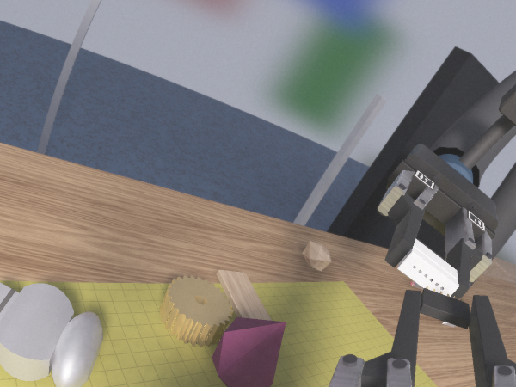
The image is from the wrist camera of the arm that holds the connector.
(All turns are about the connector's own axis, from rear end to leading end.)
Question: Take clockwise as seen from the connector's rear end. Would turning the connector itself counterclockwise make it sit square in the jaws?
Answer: Yes
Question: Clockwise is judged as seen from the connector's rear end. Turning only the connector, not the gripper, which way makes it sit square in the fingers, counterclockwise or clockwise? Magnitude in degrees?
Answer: 16.3° counterclockwise
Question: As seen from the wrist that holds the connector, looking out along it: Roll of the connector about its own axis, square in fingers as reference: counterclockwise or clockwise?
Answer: Clockwise
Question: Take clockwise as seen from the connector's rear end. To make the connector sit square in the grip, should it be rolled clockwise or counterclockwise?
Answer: Counterclockwise
